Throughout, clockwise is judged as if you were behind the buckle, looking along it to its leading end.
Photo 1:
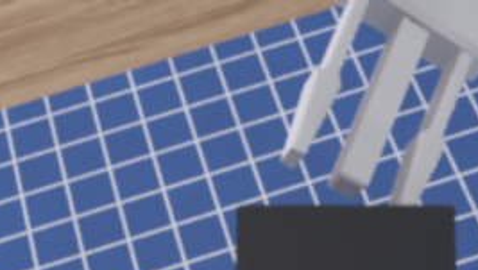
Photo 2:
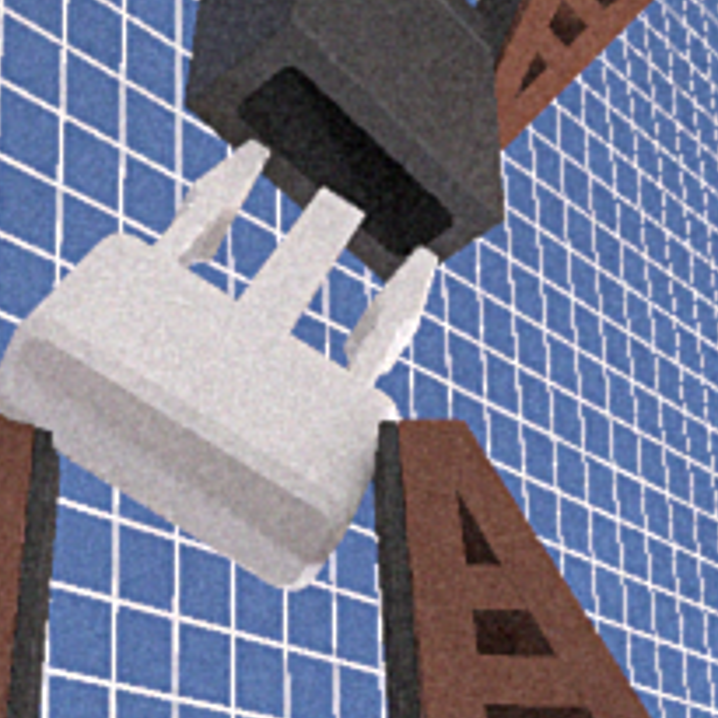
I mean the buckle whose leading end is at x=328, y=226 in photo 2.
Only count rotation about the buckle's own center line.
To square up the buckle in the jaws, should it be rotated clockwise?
No
